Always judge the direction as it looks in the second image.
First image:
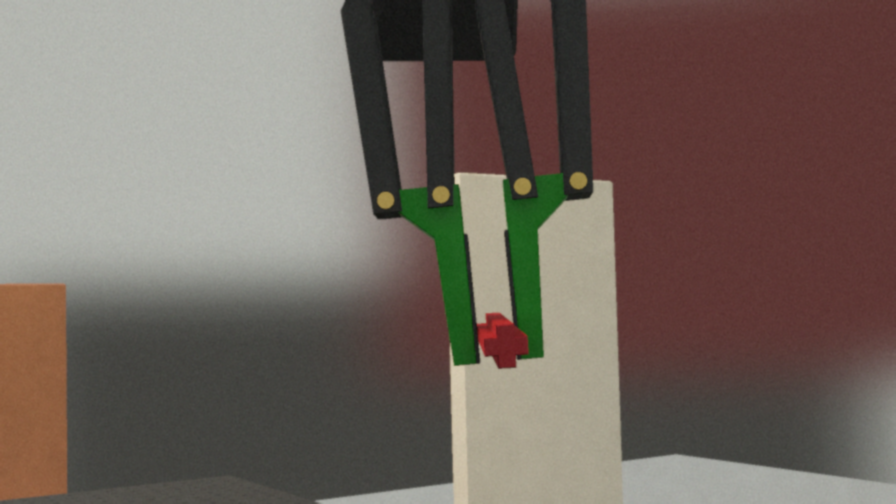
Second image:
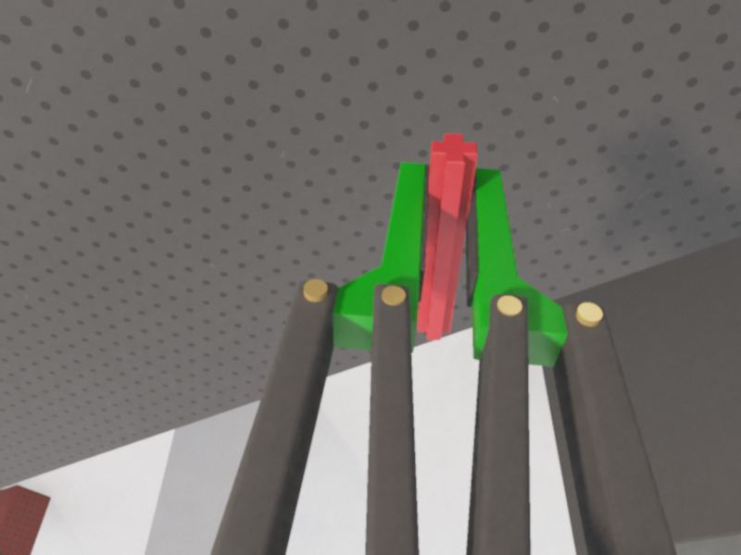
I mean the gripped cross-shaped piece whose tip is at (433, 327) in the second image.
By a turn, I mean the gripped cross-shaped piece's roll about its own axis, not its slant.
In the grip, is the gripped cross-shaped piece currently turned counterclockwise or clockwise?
Counterclockwise
